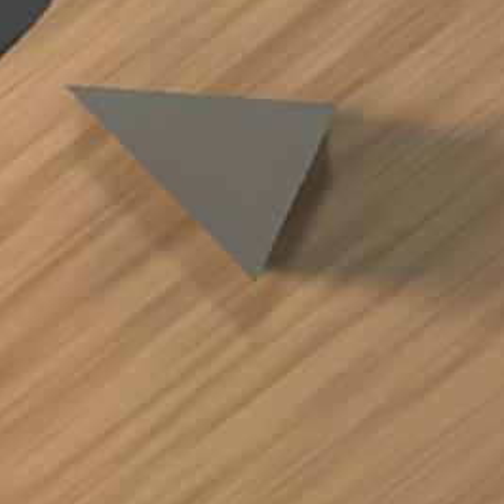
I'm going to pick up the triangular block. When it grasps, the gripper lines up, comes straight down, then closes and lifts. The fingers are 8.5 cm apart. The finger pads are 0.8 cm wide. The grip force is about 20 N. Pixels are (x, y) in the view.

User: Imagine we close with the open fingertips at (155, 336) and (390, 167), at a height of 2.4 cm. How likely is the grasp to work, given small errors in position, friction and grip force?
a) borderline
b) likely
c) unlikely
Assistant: a
